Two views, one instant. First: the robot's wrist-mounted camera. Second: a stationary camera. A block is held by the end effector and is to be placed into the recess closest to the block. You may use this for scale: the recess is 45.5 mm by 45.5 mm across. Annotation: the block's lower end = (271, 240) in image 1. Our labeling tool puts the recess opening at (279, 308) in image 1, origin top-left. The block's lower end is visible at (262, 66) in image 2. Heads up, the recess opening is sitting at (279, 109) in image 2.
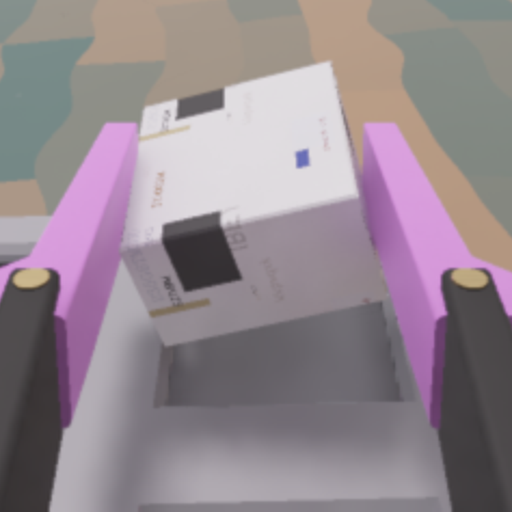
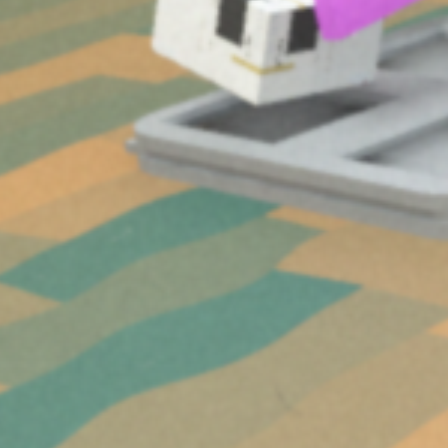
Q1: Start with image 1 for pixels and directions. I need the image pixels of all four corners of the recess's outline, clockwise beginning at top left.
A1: (183, 243), (369, 238), (403, 393), (164, 399)
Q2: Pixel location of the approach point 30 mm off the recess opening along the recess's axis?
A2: (276, 192)
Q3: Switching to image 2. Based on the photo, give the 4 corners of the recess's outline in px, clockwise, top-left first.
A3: (166, 120), (284, 79), (392, 97), (273, 141)
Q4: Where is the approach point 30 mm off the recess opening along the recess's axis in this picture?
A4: (266, 5)
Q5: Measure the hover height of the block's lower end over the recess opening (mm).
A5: 14.0
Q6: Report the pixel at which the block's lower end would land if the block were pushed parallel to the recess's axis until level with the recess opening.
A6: (268, 114)
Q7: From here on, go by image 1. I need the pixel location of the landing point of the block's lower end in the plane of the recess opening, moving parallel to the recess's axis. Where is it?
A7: (272, 291)
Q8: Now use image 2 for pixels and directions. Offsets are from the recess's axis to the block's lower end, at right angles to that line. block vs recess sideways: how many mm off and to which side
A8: 3.1 mm, left
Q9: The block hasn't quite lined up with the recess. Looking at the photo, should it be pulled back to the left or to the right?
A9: It should be pulled back to the right.
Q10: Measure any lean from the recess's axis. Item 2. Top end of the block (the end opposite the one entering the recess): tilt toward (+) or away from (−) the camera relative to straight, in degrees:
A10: 7°
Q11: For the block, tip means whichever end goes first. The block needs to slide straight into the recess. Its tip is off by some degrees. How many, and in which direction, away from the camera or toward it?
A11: 7 degrees, away from the camera.
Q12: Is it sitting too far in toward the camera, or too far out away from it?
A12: Too far in toward the camera
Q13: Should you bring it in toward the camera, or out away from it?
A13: Out away from it
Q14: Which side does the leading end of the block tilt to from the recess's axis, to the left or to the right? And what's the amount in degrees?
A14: 14 degrees left
